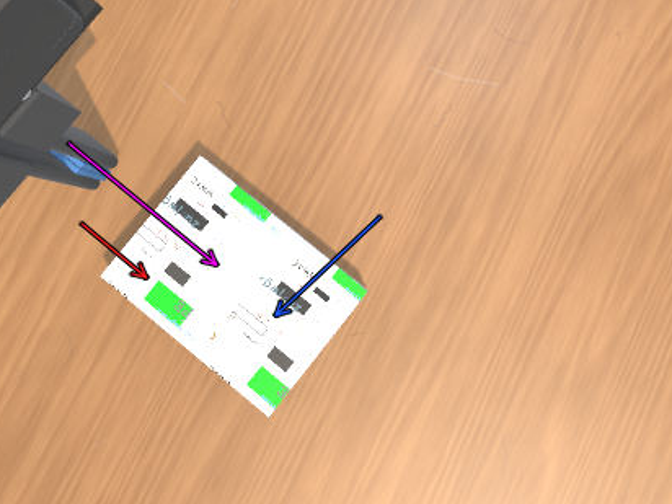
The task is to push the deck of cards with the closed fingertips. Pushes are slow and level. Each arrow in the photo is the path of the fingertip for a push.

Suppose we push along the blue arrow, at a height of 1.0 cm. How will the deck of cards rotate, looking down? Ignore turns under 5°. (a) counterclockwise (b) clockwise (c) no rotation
b
